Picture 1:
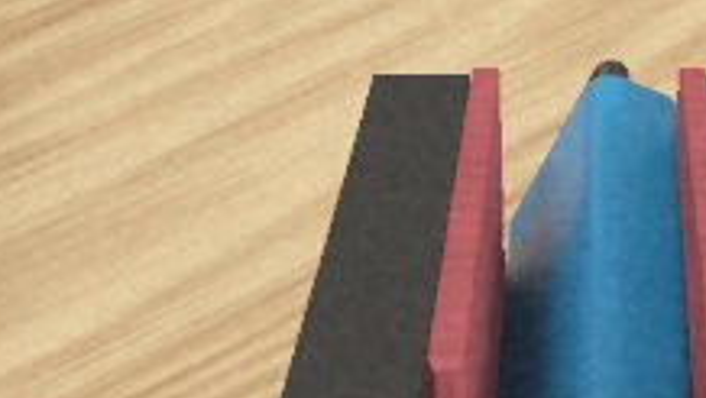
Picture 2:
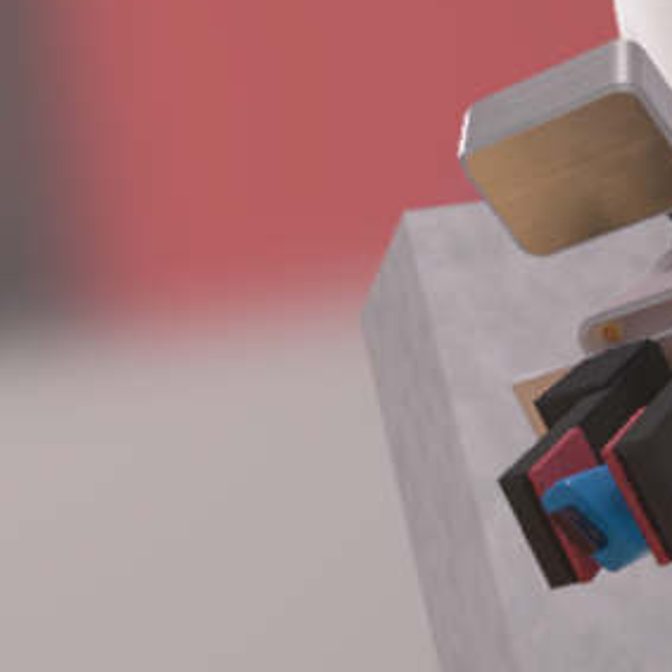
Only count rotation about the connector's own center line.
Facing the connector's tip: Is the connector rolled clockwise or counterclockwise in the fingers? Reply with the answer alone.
counterclockwise
